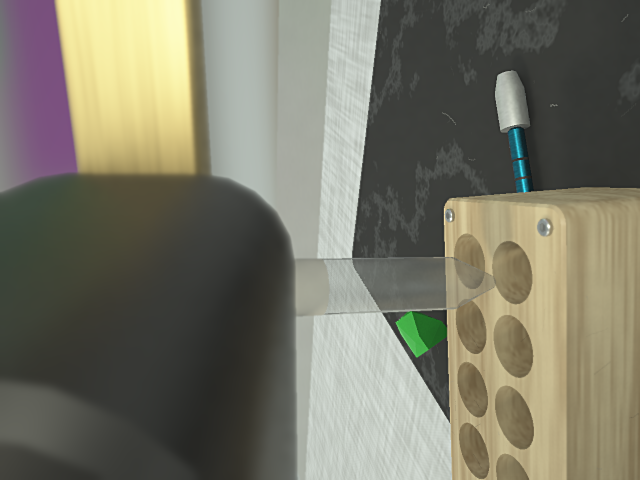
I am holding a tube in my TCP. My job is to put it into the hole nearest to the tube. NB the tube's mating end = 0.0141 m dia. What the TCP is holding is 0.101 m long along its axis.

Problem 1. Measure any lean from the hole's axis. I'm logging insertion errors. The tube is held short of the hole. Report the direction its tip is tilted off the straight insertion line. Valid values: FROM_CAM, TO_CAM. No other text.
FROM_CAM
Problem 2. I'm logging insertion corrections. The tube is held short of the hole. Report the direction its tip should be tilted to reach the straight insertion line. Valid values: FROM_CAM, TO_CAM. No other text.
TO_CAM
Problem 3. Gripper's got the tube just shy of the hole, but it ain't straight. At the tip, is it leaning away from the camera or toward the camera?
Away
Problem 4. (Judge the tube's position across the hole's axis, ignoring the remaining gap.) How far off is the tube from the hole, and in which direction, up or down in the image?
2 mm down
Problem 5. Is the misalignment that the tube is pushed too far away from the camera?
Yes
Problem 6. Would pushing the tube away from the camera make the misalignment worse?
Yes
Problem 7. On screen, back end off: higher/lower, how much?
Higher, 5°
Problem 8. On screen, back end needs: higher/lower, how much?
Lower, 5°
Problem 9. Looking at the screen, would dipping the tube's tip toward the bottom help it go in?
No
